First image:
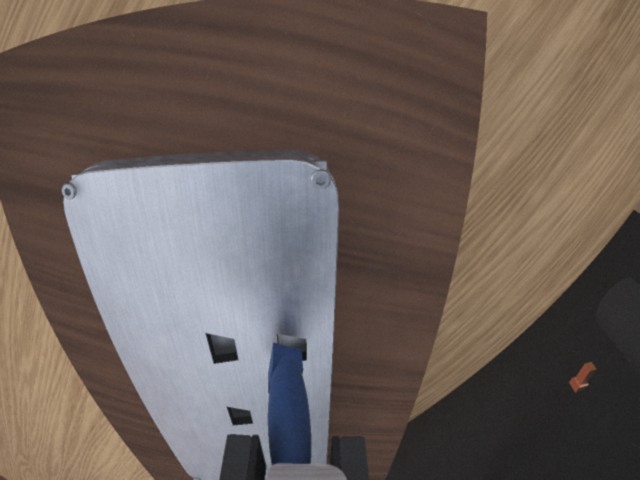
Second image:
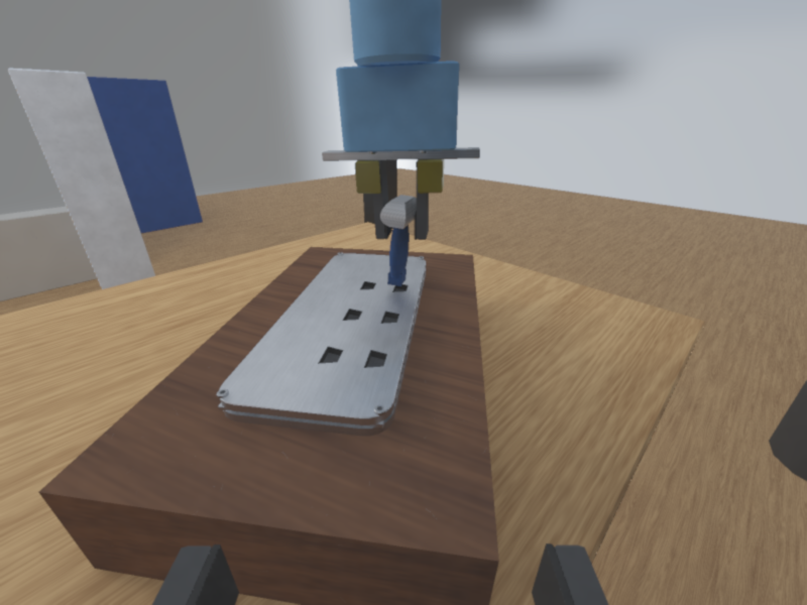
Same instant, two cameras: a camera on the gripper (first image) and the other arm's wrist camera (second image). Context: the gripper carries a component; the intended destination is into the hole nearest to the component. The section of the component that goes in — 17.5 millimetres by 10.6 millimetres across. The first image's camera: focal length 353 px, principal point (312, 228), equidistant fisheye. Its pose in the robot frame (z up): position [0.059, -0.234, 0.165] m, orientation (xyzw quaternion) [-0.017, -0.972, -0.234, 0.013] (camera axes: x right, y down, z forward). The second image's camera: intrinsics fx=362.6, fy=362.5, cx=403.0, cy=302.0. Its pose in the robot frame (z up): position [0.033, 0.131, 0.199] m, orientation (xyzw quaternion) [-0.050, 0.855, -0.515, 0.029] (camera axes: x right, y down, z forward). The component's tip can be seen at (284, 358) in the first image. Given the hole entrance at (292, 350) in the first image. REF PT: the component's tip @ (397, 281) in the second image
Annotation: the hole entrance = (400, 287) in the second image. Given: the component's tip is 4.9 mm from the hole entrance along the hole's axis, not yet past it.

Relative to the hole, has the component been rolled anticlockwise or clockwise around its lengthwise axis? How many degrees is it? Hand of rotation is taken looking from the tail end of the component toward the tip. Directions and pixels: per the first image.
11 degrees clockwise

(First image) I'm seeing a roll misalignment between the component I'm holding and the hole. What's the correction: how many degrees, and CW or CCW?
11° CCW

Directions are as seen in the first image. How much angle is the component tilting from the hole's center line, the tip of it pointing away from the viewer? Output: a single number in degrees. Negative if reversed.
0

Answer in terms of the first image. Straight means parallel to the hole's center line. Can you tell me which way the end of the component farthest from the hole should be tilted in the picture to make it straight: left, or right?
Left

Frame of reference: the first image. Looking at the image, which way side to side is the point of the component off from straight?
Left

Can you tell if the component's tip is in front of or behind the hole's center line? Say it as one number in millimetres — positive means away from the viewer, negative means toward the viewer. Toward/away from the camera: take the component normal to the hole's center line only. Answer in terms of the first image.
0

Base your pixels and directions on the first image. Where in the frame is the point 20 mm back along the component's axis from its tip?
(287, 402)

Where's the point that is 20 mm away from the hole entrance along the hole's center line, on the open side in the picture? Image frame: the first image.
(292, 391)

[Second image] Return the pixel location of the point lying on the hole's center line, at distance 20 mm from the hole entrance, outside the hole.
(400, 265)

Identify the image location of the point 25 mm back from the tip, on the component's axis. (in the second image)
(399, 253)

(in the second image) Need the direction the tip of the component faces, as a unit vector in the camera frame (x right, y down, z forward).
[-0.07, 0.88, 0.48]

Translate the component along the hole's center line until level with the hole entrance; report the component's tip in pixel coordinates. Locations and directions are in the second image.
(397, 287)

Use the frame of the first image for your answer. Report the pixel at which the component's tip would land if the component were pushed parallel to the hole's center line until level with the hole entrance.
(284, 349)
